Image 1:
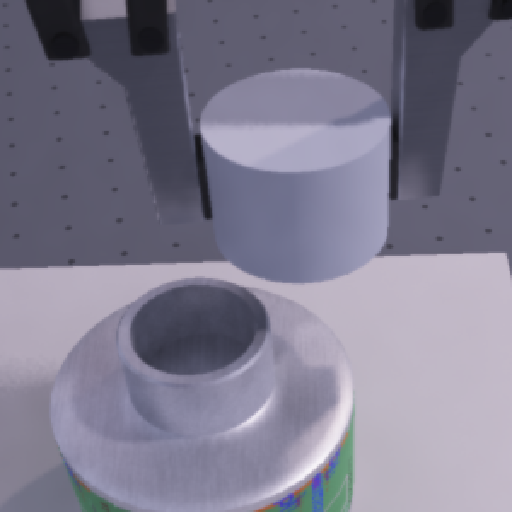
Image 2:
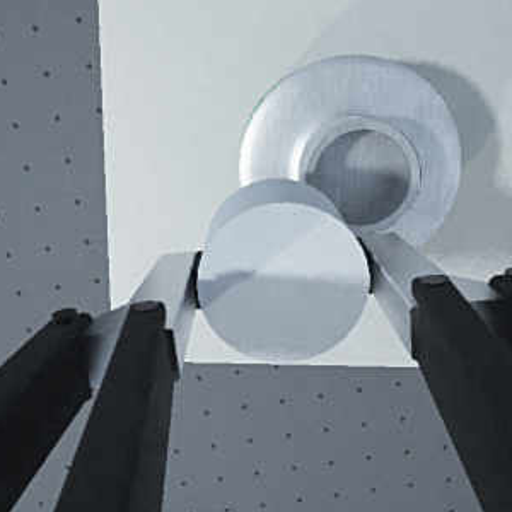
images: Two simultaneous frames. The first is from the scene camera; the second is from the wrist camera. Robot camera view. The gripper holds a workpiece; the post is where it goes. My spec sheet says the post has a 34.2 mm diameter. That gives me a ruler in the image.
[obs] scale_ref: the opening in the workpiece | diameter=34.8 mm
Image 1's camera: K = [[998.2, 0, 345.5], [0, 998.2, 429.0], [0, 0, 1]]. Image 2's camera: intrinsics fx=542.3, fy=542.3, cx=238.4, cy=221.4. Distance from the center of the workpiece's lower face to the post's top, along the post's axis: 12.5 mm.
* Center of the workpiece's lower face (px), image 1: (301, 228)
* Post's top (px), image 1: (193, 328)
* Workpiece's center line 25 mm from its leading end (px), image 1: (296, 129)
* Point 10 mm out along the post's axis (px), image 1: (187, 295)
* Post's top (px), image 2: (362, 178)
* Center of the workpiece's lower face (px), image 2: (276, 247)
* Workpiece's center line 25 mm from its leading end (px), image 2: (282, 281)
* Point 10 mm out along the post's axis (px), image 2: (369, 183)
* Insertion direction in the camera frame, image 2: [0.02, -0.22, 0.98]
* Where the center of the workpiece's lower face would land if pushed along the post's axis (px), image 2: (274, 236)
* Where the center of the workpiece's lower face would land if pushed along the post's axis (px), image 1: (303, 270)
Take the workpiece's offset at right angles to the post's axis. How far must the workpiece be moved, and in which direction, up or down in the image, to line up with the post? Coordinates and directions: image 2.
17.2 mm up
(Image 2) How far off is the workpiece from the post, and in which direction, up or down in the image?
17.2 mm down
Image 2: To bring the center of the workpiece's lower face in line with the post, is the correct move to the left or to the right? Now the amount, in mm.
Right, 25.0 mm
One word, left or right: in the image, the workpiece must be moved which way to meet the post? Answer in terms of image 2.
right
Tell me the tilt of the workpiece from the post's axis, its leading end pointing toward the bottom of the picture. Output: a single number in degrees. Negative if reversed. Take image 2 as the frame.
-3
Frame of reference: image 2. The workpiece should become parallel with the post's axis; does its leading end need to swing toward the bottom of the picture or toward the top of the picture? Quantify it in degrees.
Down, 3°
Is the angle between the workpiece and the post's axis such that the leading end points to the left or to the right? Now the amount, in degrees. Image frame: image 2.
0°
